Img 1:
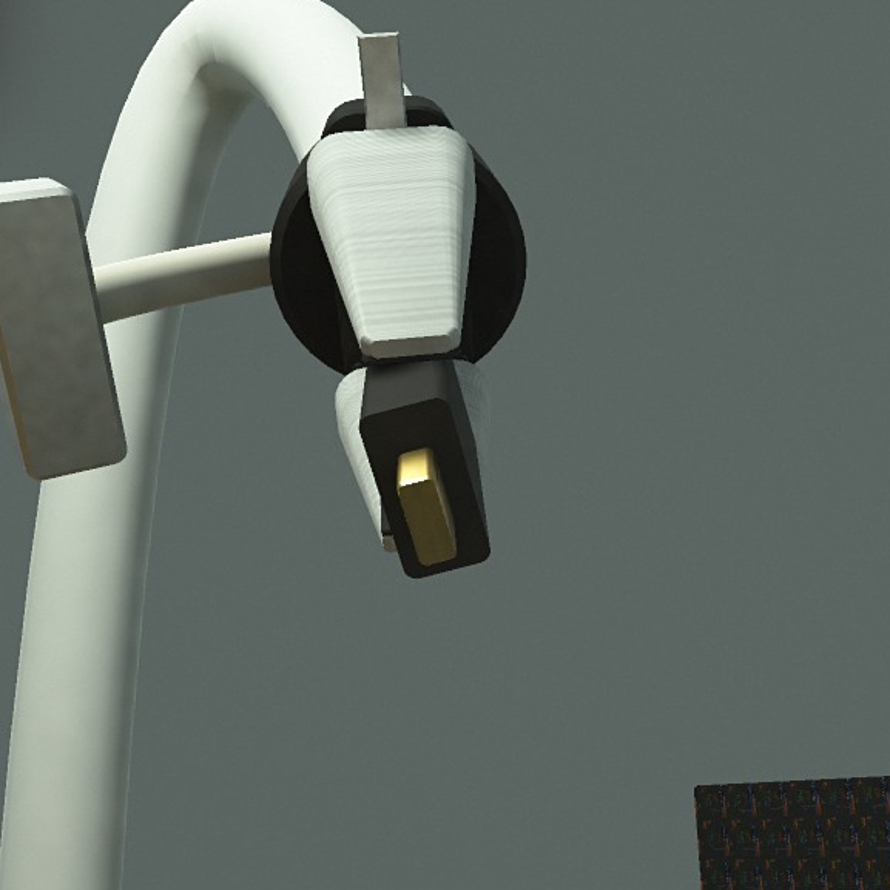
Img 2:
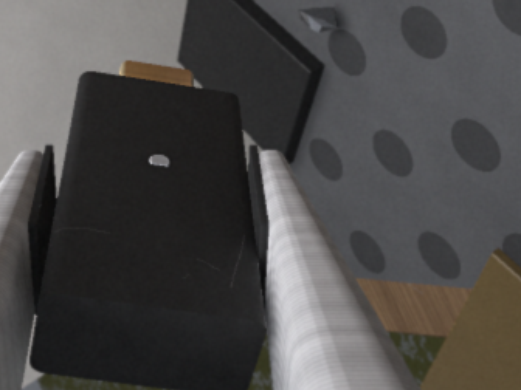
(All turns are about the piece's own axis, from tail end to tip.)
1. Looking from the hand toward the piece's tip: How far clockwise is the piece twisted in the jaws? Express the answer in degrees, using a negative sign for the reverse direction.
+10.5
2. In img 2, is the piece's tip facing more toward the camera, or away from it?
Away
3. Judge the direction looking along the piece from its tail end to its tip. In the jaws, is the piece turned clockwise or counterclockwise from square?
Clockwise
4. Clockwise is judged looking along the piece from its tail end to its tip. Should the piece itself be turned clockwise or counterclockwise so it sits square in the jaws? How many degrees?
10.5° counterclockwise
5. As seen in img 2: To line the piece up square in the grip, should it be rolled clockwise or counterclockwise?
Counterclockwise
